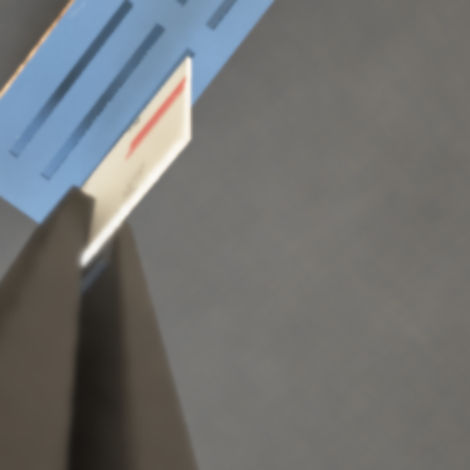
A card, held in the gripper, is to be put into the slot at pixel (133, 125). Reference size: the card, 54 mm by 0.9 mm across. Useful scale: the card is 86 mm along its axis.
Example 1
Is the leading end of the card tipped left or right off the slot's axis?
Right

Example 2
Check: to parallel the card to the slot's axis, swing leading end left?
Yes

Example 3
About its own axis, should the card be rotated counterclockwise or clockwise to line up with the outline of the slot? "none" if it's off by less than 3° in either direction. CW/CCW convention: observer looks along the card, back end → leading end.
none

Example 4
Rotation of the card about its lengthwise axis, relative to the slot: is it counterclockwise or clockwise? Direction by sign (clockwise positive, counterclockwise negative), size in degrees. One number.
0

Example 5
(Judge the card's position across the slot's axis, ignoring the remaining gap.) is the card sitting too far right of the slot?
no

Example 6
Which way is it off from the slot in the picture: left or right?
Left

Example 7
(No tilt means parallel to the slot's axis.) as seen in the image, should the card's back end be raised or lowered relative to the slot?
it should be raised.

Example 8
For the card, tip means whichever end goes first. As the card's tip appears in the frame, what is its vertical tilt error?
Tip tilted up

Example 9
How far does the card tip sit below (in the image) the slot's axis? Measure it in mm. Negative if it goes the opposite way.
0.6

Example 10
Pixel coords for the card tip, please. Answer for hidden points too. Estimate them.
[125, 136]

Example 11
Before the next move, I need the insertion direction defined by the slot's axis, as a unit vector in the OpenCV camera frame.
[-0.12, -0.14, 0.98]

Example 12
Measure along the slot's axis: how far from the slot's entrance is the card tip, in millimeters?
Can't tell exactly when looking along the axis: roughly 16 to 36 mm. A look from the side would settle it.

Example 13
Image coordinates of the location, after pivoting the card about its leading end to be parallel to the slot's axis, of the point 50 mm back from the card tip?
[147, 173]
